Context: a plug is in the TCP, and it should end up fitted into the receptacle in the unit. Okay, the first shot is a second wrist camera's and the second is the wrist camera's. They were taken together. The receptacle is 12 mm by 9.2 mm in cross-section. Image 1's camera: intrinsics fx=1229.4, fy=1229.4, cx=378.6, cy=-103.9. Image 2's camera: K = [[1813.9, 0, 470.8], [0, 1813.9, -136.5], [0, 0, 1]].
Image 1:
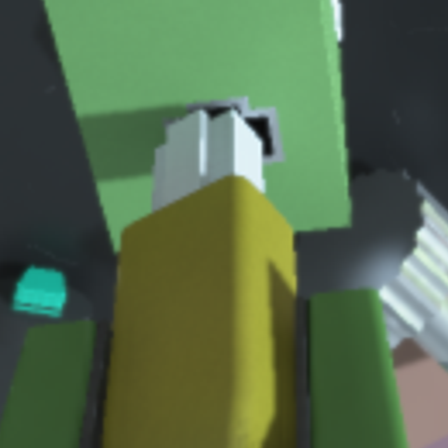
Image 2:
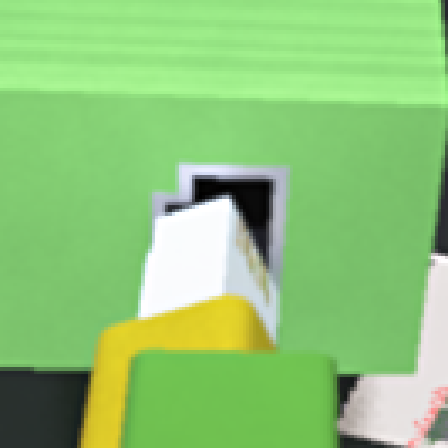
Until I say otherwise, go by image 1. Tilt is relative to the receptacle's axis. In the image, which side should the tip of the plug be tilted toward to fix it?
Right
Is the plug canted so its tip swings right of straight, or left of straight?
Left
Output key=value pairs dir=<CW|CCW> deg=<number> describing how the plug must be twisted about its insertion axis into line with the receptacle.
dir=CW deg=24
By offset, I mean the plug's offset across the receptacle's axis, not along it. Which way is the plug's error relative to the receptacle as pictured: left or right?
Left
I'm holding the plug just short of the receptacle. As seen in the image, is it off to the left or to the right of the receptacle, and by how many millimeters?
To the left, 2.1 mm
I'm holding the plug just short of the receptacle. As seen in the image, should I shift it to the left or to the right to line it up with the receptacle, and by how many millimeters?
To the right, 2.1 mm
